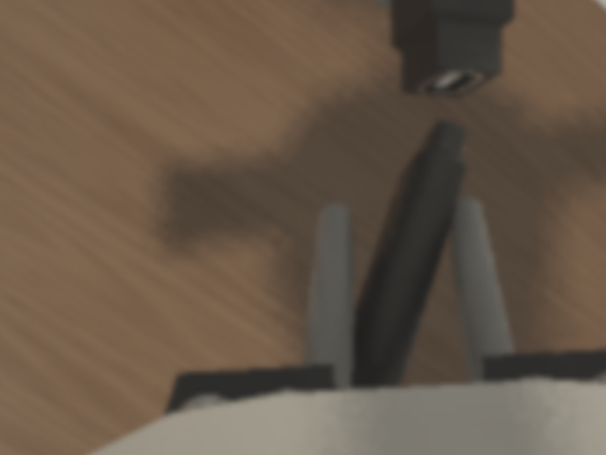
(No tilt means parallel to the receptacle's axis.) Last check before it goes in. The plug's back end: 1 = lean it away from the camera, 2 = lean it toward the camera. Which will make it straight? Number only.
1
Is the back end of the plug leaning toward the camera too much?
Yes
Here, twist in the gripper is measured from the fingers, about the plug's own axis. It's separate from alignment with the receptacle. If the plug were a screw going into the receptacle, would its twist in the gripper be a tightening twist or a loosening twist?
It would be a tightening twist of 14 degrees.
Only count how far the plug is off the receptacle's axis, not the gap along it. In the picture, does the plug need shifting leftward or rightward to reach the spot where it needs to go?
It needs shifting rightward.
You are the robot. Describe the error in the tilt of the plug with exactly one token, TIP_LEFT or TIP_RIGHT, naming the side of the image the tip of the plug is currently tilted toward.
TIP_RIGHT
